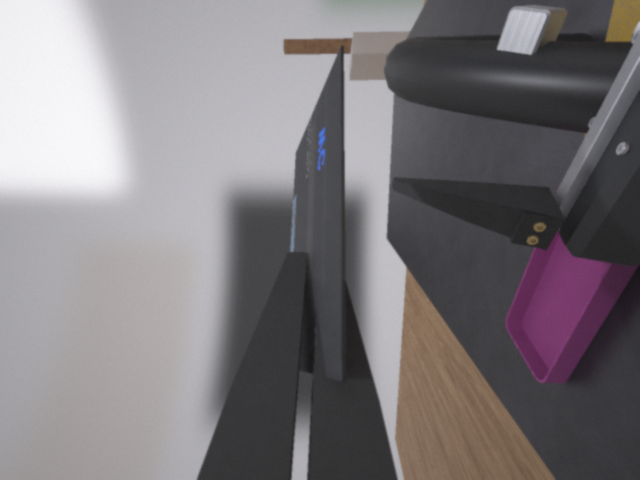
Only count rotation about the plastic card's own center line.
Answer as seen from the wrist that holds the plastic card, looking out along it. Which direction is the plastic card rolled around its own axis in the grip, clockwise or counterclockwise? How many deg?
15° clockwise

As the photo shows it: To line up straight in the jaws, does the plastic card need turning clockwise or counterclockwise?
Counterclockwise
